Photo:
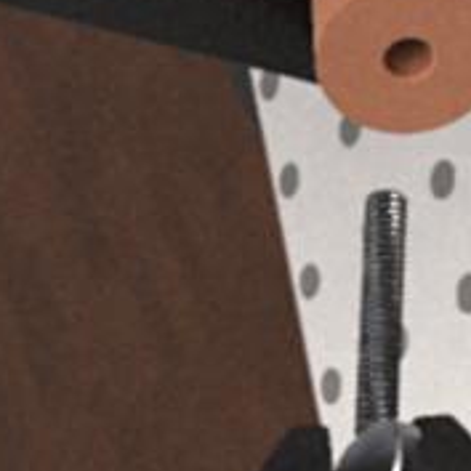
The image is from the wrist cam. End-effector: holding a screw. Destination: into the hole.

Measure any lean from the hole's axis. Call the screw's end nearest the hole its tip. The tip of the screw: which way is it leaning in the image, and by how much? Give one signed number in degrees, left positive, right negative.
-6°

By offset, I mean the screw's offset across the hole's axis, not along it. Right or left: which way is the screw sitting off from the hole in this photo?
left

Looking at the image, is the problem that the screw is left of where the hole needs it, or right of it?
It's left of it.

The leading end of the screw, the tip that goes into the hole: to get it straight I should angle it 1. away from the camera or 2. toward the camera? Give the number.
1

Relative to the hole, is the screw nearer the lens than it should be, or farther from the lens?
Farther
